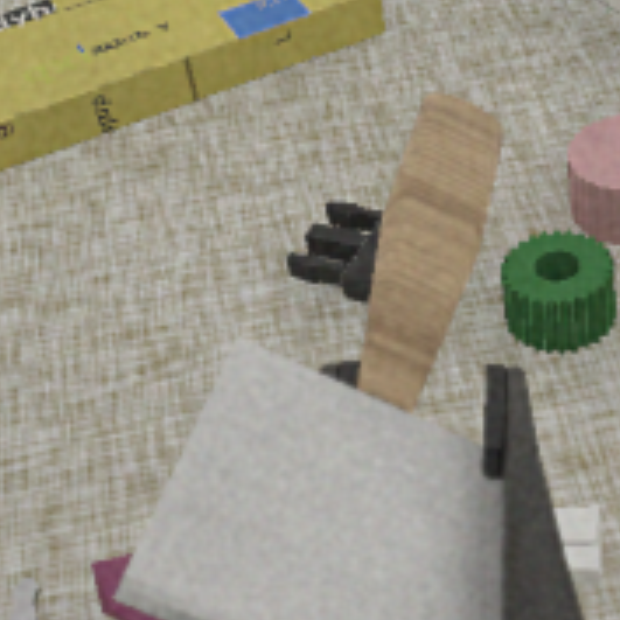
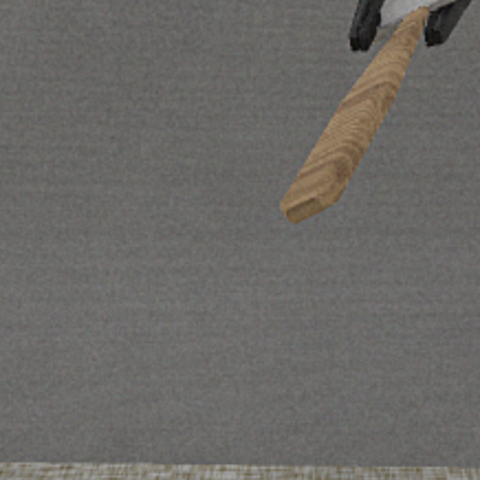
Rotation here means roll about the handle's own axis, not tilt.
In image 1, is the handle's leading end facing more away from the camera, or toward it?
Away
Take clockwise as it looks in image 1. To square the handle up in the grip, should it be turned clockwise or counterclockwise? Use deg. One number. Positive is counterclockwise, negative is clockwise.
24.5
